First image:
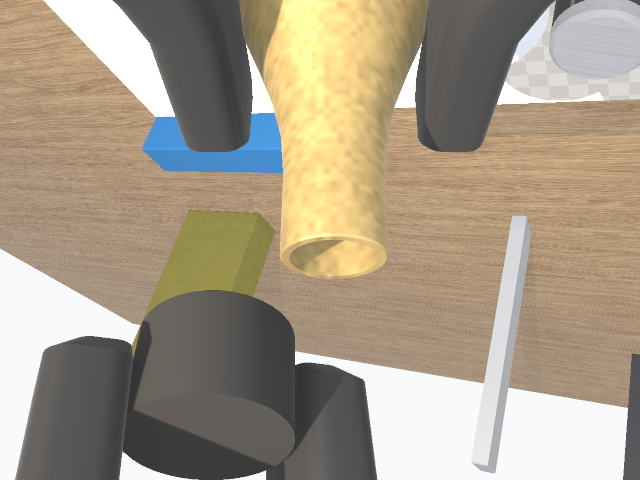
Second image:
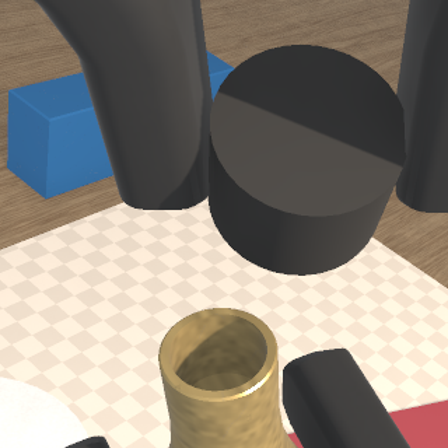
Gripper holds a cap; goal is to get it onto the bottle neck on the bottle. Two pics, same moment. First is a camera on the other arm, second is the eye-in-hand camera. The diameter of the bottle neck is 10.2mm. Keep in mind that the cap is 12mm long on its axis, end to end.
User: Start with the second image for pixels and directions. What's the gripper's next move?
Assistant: Tilt the cap's tail end 5.1 degrees left and 19.9 degrees away from the camera, pivoting on its leading end. Shift the cap 7.5 mm left and 13.9 mm toward the camera. Then slide it straight on.
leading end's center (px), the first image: x=218, y=338
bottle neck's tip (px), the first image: x=334, y=259
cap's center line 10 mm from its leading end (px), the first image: x=209, y=425
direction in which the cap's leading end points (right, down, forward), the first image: [-0.05, -0.69, 0.72]
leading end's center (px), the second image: x=295, y=197
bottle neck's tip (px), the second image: x=218, y=351
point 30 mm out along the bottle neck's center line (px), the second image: x=183, y=35
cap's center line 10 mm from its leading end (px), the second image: x=308, y=137
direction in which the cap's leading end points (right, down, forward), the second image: [-0.13, 0.36, 0.92]
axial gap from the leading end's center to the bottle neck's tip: 4.7 mm
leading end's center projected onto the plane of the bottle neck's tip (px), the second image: x=295, y=234
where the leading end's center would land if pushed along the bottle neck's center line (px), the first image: x=222, y=296
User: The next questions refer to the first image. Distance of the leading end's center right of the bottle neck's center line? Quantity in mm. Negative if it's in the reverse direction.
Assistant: -11.0
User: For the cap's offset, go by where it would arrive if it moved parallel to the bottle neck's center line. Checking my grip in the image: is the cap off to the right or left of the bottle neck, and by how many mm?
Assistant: Left, 11.0 mm
